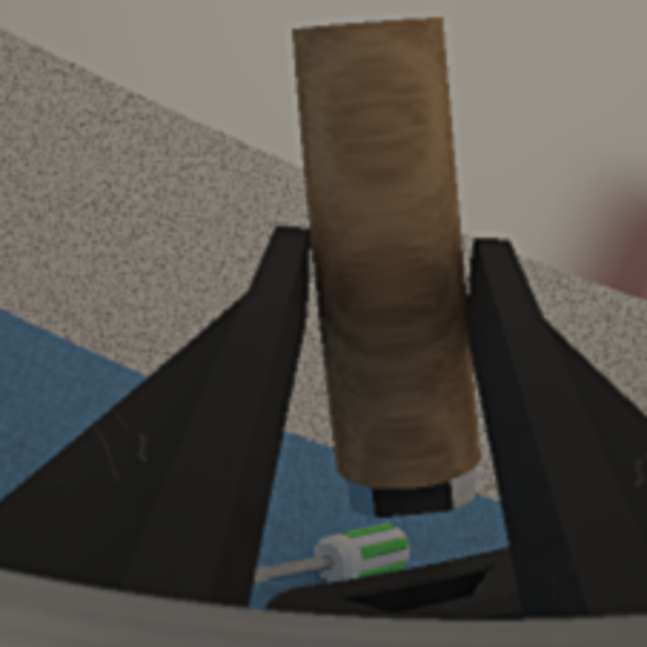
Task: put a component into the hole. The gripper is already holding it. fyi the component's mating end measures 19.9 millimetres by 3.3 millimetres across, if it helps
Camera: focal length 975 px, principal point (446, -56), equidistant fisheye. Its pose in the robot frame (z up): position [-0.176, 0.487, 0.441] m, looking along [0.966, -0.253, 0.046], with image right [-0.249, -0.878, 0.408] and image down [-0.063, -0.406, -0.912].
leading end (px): (414, 511)
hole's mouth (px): (426, 591)
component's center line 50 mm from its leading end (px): (383, 209)
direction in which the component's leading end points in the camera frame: [0.08, 0.99, -0.10]
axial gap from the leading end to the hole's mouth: 12 mm
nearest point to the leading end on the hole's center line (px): (432, 536)
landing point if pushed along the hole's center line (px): (408, 565)
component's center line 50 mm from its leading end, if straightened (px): (441, 222)

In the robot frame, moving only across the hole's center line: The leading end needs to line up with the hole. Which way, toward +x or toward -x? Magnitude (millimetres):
-x, 7 mm

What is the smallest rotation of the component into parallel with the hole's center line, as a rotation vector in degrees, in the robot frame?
[7, -10, 4]

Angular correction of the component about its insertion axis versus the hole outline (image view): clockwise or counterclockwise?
counterclockwise

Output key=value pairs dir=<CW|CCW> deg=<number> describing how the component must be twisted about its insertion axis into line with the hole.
dir=CCW deg=20

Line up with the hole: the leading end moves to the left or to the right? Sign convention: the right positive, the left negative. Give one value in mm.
3

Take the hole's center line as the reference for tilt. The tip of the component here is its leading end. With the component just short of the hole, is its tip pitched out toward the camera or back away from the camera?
Out toward the camera

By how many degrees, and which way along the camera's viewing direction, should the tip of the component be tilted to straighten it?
8° away from the camera

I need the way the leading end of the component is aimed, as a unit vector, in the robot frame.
[-0.18, -0.45, -0.87]

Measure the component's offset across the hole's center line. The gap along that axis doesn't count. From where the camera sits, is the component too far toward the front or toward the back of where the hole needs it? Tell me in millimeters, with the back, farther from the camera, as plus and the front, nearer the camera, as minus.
+7 mm

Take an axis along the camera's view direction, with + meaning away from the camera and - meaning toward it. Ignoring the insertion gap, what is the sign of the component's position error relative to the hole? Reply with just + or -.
+

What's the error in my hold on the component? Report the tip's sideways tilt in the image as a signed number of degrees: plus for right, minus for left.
10°

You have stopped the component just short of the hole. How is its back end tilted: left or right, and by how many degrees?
Left, 10°

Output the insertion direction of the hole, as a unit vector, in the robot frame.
[0.00, -0.34, -0.94]
